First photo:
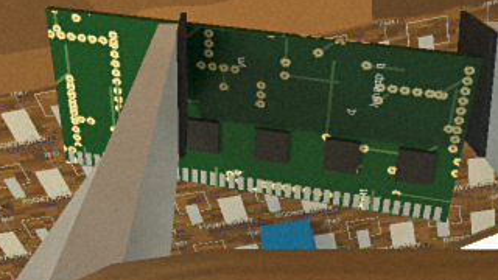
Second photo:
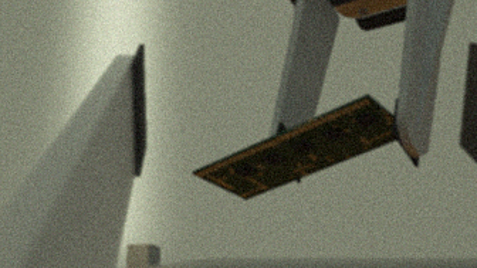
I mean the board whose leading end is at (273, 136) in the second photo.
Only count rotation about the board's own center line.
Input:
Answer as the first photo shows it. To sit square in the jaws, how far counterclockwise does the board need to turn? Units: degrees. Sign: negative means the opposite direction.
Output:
13
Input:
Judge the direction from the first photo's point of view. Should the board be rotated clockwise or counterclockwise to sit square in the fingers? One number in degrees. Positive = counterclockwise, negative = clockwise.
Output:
13
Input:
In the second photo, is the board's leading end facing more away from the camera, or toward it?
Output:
Toward
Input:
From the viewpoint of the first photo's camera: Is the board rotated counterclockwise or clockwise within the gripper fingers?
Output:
Clockwise
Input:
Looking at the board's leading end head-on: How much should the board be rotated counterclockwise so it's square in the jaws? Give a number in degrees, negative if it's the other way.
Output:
-13
